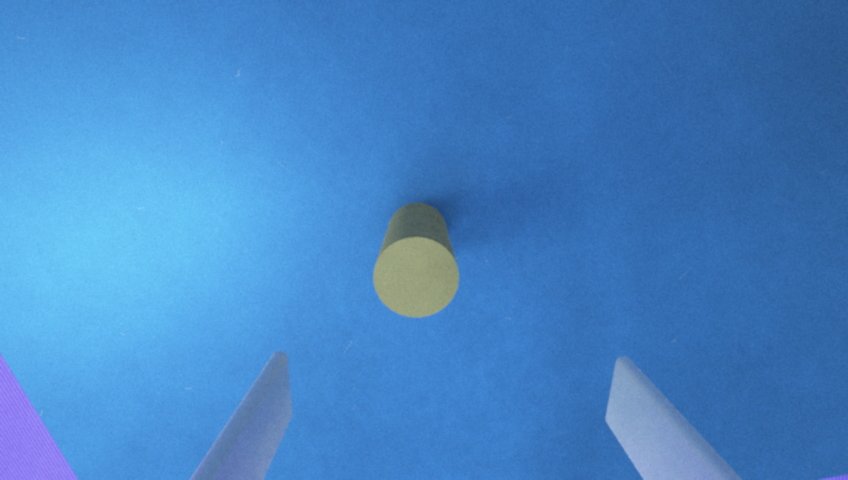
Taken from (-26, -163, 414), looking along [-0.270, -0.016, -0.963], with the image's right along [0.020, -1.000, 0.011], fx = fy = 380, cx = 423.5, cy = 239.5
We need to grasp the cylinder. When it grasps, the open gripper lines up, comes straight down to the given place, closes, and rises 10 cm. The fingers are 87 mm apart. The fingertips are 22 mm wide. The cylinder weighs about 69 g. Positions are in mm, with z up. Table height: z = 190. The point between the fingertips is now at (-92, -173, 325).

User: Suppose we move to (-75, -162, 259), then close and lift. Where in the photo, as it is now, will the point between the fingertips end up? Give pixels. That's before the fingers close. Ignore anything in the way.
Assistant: (415, 251)

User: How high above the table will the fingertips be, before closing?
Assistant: 69 mm

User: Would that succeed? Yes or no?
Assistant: Yes
